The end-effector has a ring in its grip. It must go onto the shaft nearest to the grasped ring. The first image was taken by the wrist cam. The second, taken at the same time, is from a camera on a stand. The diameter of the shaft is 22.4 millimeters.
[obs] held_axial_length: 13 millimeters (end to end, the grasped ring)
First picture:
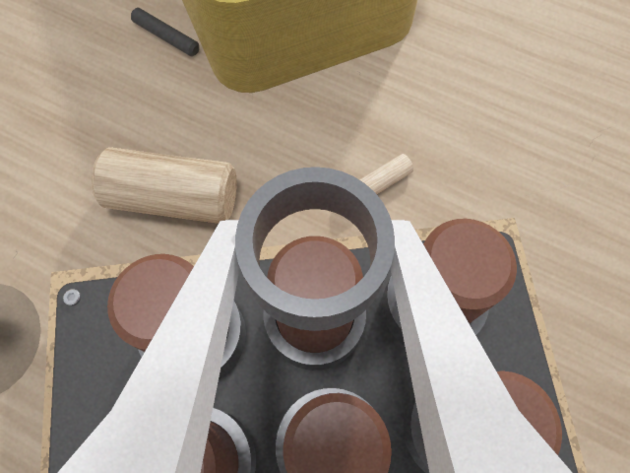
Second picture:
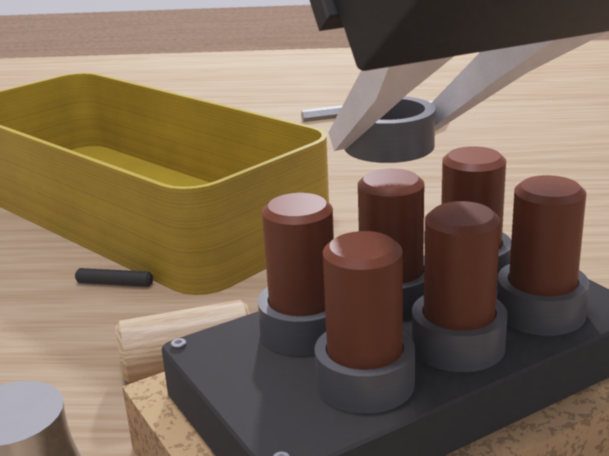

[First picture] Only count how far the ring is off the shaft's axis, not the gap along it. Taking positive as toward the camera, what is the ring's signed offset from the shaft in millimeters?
-0.9 mm

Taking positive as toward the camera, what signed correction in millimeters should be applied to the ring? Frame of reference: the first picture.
+0.9 mm

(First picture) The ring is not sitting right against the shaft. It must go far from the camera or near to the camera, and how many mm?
Near to the camera, by 0.9 mm.
